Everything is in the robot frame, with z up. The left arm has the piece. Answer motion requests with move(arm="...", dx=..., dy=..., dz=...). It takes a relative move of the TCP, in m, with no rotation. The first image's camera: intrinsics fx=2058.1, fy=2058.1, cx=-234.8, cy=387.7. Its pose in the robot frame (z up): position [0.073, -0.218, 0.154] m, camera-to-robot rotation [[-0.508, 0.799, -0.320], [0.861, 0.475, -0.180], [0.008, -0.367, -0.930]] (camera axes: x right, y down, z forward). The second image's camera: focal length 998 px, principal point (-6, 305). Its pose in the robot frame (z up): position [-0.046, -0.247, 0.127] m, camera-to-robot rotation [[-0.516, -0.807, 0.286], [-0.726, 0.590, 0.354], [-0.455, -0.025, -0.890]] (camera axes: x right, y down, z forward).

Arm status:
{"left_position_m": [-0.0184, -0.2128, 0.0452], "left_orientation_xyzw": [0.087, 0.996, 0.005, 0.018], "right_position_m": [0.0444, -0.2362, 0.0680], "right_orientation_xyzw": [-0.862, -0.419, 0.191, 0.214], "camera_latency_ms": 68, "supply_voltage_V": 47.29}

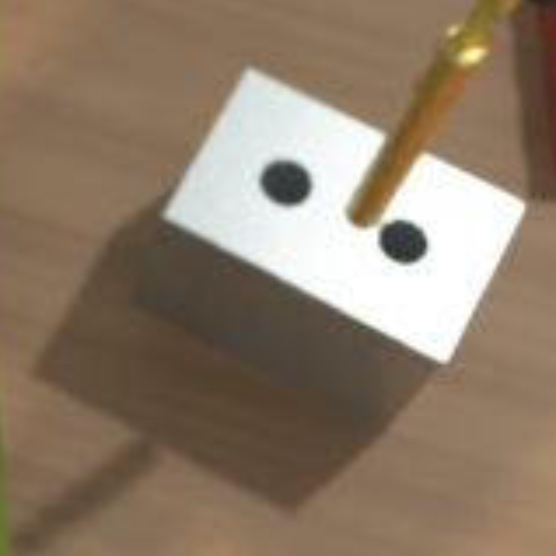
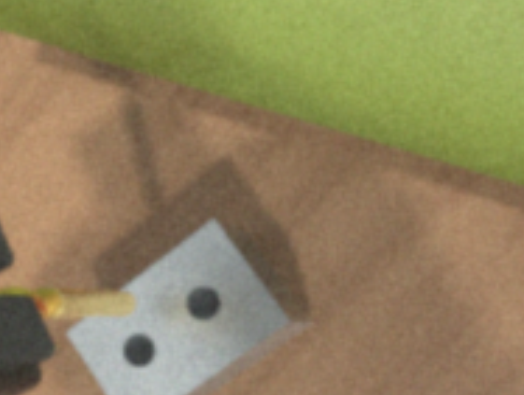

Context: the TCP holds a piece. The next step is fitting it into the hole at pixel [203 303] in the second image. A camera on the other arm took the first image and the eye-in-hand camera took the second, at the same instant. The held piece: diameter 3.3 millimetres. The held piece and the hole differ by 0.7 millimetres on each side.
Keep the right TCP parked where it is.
move(arm="right", dx=0.0000, dy=0.0000, dz=0.0000)

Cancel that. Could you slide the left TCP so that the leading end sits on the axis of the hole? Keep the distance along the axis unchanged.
move(arm="left", dx=-0.0046, dy=-0.0067, dz=0.0000)
